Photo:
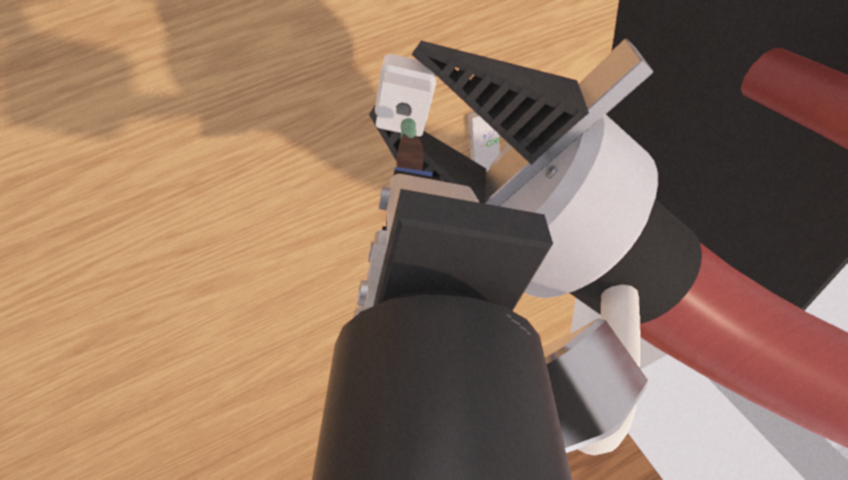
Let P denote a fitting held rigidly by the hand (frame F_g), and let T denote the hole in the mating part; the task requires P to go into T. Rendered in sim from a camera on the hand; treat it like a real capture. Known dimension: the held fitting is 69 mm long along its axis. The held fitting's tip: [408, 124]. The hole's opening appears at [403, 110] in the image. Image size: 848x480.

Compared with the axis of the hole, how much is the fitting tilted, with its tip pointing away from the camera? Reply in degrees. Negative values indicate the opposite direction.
-8
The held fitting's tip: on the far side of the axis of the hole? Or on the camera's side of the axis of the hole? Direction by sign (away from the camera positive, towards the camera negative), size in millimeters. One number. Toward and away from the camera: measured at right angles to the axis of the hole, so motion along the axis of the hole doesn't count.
2.0
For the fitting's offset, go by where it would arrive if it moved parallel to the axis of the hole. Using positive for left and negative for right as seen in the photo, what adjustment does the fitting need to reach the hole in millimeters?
+2.1 mm
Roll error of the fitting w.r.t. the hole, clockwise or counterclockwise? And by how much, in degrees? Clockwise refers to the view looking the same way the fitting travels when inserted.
0°
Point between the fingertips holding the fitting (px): [406, 215]
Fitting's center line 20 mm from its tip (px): [409, 163]
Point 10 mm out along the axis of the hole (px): [401, 124]
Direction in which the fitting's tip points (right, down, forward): [-0.05, -0.77, 0.63]
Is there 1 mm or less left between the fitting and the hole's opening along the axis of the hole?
No
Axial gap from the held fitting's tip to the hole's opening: 5.5 mm
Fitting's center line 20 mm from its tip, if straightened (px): [405, 155]
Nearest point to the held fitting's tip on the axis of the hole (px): [402, 117]
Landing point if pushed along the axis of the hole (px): [408, 116]
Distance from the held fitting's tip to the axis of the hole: 2.9 mm
